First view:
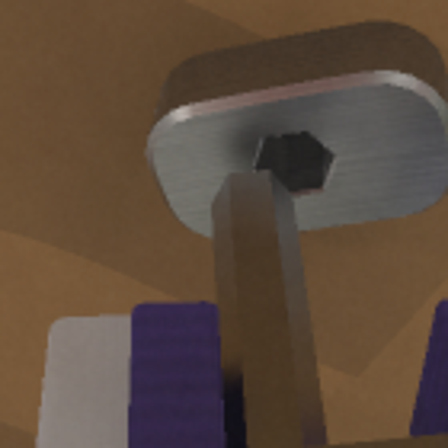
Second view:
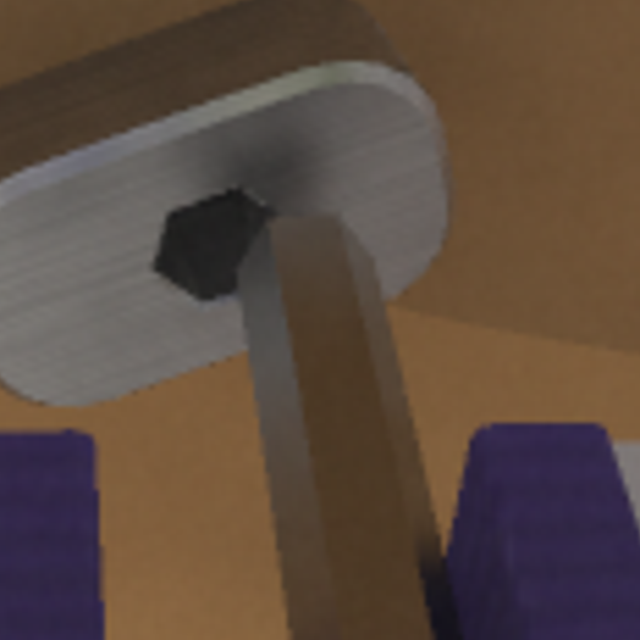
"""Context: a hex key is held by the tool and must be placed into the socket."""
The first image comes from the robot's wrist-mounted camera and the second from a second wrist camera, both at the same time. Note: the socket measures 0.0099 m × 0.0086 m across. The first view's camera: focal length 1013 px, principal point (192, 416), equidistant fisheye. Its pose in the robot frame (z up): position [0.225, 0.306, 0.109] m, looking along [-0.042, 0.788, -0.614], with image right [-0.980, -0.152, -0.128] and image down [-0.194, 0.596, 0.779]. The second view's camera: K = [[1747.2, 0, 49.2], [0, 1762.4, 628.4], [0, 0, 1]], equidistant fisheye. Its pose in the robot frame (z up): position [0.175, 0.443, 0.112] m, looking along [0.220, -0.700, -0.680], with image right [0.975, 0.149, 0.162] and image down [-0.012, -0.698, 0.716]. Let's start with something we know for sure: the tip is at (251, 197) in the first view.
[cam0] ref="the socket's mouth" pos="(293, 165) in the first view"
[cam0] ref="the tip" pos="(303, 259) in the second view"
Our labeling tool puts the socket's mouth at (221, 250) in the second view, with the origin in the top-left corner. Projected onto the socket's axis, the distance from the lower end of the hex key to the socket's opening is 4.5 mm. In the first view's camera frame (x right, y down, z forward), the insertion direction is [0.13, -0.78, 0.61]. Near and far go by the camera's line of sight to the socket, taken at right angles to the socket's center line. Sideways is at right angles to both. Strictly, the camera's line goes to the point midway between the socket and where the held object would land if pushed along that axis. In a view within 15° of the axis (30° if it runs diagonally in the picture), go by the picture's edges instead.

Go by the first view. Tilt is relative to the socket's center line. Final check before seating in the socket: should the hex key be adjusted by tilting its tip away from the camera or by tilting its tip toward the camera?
It should be adjusted by tilting its tip 3° toward the camera.
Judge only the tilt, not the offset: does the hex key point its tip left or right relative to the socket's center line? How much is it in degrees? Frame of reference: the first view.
left, 8°
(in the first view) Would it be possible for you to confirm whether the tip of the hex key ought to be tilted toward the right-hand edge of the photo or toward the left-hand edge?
It ought to be tilted toward the right-hand edge.
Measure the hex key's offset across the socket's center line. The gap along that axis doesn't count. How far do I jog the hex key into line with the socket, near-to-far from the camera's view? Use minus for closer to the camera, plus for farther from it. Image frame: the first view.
-2.0 mm
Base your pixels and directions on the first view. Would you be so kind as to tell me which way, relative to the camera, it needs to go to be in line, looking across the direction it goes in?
Toward the camera
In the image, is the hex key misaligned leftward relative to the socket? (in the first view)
Yes
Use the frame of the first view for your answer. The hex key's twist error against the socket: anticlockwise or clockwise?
The twist error is clockwise.
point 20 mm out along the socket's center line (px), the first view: (283, 281)
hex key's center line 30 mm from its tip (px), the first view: (270, 386)
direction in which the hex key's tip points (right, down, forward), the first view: [-0.02, -0.76, 0.65]
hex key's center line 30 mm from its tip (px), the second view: (367, 587)
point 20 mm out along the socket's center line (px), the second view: (297, 432)
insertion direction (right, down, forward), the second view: [-0.16, -0.72, 0.68]
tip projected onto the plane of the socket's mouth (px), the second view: (286, 223)
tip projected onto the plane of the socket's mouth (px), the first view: (254, 173)
